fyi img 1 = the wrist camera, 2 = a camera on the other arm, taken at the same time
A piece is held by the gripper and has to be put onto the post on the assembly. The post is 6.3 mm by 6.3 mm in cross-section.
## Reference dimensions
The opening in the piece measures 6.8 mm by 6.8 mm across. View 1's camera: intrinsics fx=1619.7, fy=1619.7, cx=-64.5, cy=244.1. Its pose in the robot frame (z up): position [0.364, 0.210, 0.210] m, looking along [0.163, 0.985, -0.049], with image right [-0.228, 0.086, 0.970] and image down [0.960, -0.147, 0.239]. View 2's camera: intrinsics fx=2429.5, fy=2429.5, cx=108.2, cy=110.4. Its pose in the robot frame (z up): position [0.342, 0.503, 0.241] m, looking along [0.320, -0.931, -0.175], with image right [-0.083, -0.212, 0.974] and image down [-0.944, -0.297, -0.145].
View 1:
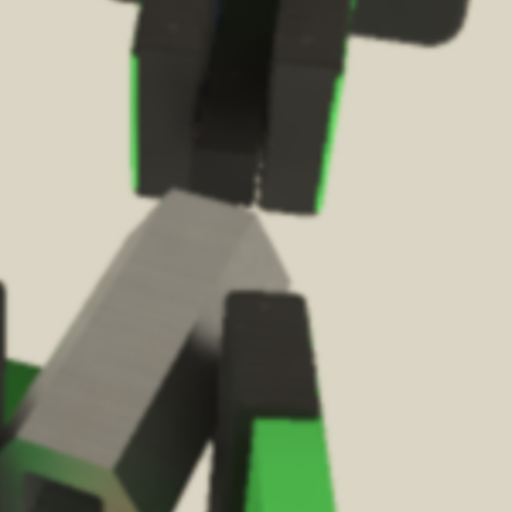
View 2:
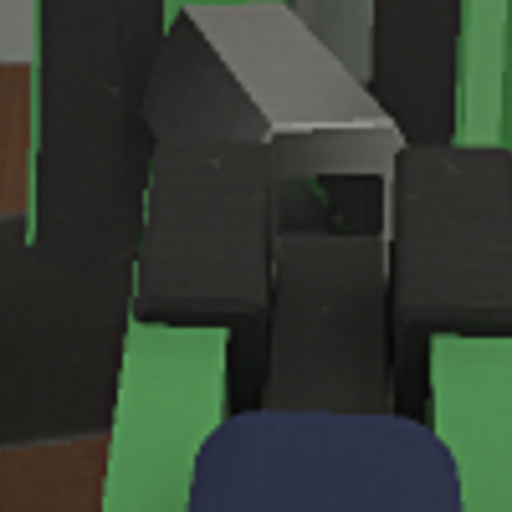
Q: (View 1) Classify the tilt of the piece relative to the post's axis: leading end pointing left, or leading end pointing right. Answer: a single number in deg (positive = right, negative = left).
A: 14
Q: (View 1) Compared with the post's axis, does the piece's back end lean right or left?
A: Left
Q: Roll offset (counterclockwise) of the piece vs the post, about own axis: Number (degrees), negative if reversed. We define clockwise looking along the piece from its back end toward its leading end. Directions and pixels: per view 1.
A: 0
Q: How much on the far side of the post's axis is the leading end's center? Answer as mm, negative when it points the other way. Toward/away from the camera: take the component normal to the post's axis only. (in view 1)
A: 0.0
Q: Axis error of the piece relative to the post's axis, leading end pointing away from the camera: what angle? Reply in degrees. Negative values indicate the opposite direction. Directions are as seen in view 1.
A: -1
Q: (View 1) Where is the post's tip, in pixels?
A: (223, 178)
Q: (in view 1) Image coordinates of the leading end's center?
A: (209, 255)
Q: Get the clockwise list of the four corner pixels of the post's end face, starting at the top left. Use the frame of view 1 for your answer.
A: (192, 148), (260, 155), (254, 208), (187, 200)
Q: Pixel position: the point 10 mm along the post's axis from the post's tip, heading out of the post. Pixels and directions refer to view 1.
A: (212, 246)
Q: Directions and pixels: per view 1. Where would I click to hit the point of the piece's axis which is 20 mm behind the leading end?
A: (124, 403)
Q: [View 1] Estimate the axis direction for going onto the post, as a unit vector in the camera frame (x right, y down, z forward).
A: [0.23, -0.64, 0.73]
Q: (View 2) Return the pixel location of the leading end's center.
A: (331, 225)
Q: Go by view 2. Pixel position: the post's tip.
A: (330, 285)
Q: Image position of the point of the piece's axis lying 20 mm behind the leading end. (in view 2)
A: (265, 136)
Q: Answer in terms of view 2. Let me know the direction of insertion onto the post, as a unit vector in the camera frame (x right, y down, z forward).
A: [-0.10, 0.27, -0.96]
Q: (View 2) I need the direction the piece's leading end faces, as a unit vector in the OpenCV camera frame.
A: [0.15, 0.27, -0.95]
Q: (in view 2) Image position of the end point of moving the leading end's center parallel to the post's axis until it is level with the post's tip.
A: (329, 285)
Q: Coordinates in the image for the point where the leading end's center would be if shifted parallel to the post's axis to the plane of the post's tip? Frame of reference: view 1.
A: (222, 178)
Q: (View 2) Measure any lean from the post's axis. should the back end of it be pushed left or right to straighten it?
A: right
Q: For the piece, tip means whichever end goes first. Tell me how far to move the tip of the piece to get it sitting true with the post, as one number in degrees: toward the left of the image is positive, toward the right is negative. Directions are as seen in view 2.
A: 14°
